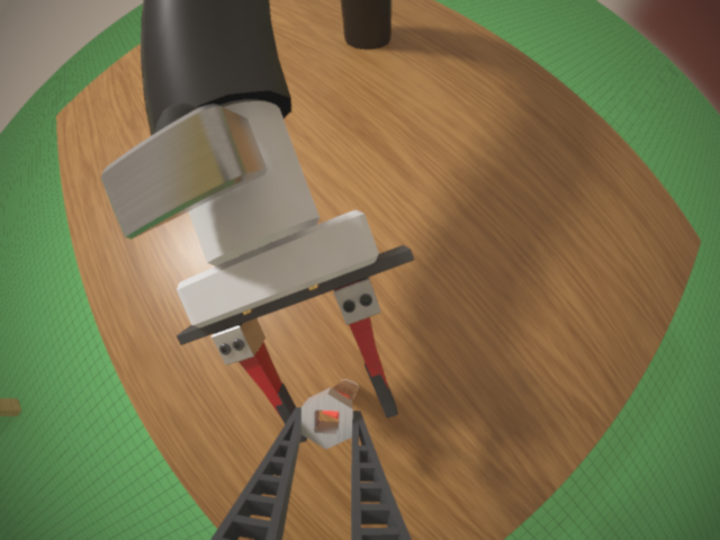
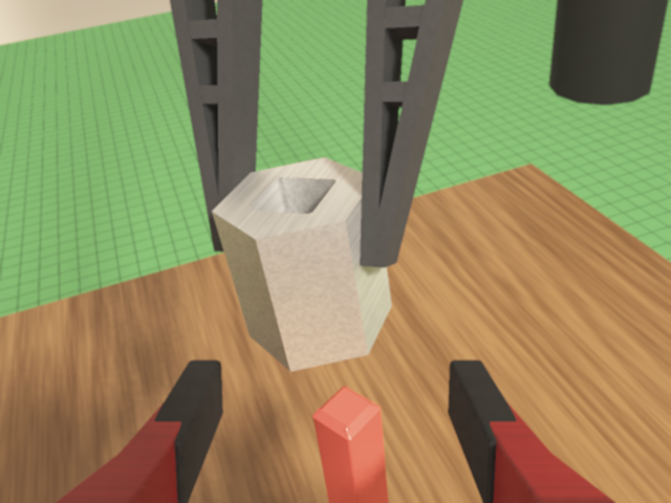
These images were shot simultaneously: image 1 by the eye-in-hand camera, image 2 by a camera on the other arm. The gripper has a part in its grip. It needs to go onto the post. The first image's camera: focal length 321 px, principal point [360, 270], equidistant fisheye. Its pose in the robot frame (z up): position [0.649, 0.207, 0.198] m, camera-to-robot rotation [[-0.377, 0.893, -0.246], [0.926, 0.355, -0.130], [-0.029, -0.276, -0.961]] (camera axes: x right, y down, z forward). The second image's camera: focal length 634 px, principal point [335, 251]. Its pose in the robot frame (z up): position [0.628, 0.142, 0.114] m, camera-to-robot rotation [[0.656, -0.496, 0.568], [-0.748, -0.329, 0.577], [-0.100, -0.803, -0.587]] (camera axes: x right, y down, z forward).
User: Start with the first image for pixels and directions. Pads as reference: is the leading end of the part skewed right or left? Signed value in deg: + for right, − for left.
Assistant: 0
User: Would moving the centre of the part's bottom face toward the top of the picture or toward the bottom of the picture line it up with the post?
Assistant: Down
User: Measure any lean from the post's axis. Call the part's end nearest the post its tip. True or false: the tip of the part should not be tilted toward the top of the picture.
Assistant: True
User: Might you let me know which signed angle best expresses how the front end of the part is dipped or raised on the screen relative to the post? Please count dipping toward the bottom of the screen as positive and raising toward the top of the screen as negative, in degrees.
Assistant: -2°
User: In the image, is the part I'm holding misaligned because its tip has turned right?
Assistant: No
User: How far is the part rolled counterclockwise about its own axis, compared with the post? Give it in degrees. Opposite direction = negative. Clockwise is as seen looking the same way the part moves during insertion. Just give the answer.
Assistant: 20
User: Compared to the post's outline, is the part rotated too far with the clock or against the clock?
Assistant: against
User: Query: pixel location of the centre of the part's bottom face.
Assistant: [329, 411]
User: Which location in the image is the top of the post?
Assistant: [332, 409]
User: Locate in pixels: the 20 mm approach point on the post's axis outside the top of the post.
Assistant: [328, 415]
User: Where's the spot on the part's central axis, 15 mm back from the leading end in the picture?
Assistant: [327, 417]
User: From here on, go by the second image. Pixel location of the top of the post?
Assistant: [345, 406]
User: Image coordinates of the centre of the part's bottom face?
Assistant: [321, 322]
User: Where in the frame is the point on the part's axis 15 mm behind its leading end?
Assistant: [304, 246]
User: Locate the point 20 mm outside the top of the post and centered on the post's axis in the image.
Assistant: [335, 328]
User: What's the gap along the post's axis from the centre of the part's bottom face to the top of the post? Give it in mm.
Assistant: 23.6 mm
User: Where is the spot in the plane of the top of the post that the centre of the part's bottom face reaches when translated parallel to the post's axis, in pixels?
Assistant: [335, 416]
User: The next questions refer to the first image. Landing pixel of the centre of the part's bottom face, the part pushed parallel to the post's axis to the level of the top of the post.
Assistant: [335, 404]
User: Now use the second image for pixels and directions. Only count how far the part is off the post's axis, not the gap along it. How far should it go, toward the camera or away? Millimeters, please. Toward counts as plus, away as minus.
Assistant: -1.8 mm
